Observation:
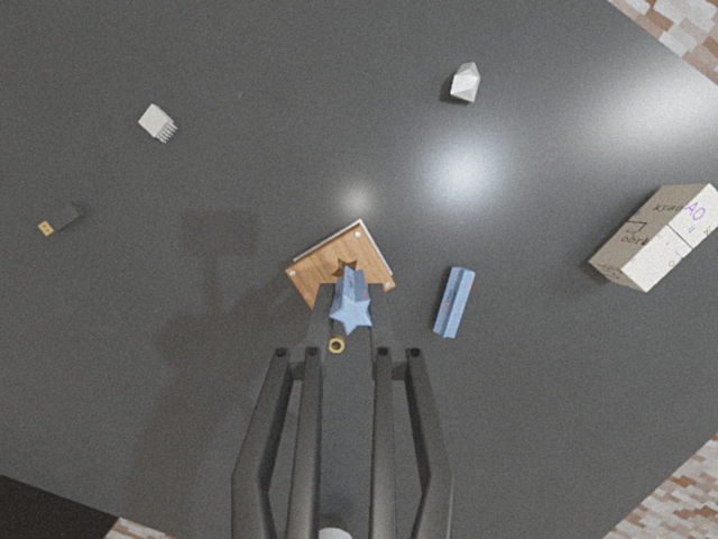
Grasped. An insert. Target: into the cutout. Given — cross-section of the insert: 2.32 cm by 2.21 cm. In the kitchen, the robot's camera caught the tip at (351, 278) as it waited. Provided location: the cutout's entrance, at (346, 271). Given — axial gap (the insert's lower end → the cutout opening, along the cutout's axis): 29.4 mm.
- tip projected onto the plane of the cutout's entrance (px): (352, 269)
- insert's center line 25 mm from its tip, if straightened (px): (350, 288)
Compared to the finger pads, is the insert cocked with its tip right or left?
left
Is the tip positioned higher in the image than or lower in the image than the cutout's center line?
higher
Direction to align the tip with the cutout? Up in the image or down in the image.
down
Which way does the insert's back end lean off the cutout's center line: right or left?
right
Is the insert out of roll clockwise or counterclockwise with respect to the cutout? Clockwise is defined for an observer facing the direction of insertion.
clockwise
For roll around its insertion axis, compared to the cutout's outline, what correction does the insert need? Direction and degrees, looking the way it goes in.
Counterclockwise 8°
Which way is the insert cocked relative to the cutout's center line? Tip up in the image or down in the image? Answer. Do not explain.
down
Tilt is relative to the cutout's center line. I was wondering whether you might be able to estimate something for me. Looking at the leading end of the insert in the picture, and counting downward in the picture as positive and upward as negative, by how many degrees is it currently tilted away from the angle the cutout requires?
+2°
